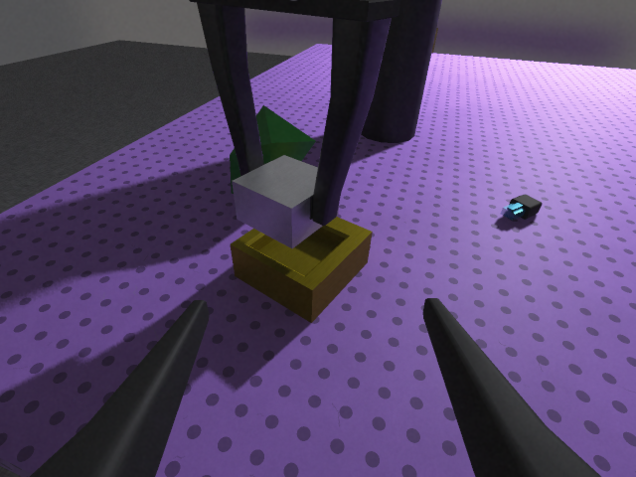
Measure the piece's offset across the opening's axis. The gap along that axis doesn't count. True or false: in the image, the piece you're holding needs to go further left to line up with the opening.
False

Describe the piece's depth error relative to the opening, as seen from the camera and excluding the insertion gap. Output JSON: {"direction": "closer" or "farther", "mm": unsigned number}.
{"direction": "closer", "mm": 2.3}

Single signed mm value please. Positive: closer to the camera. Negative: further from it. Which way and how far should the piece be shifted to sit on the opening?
-2.3
